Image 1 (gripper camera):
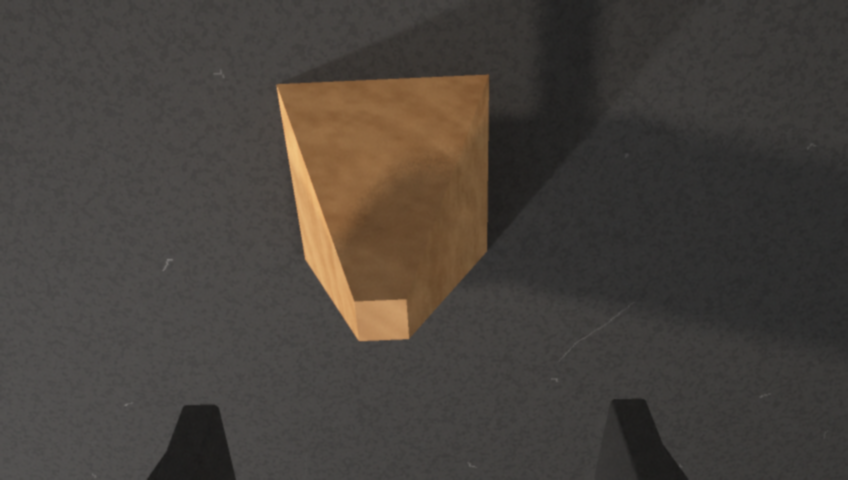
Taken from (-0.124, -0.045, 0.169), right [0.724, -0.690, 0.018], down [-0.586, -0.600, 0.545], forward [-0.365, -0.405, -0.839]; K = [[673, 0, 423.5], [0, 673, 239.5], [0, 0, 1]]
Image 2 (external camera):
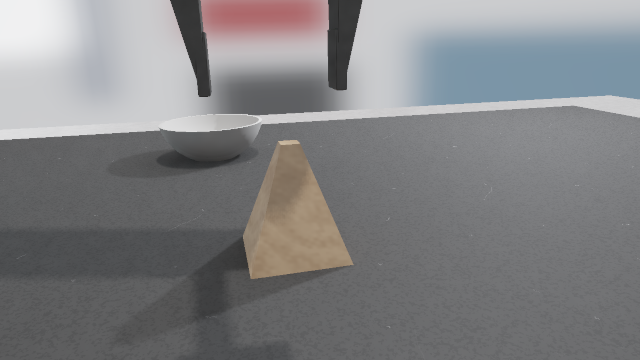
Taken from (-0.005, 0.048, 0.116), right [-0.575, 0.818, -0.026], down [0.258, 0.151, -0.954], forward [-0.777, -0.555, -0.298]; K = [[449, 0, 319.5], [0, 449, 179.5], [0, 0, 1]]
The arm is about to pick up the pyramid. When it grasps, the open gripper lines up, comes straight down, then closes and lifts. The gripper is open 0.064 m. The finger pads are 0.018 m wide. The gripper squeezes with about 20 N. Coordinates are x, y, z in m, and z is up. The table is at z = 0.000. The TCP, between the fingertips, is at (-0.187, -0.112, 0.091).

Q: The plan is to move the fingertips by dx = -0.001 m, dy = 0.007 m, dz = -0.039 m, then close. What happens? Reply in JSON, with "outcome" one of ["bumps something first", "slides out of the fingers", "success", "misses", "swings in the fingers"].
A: {"outcome": "success"}

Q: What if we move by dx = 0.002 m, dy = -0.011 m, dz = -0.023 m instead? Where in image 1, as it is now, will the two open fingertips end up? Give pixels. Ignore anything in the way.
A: (301, 375) and (611, 371)

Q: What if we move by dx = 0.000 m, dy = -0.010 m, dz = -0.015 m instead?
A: (285, 408) and (611, 404)
